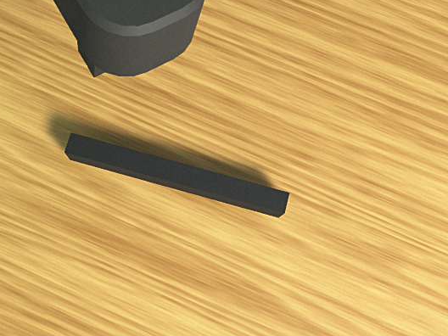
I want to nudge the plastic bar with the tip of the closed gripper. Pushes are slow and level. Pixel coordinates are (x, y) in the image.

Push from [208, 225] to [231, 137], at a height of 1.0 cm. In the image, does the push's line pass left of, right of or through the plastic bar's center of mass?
Right of it

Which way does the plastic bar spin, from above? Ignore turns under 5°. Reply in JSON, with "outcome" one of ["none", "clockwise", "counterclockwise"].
{"outcome": "counterclockwise"}
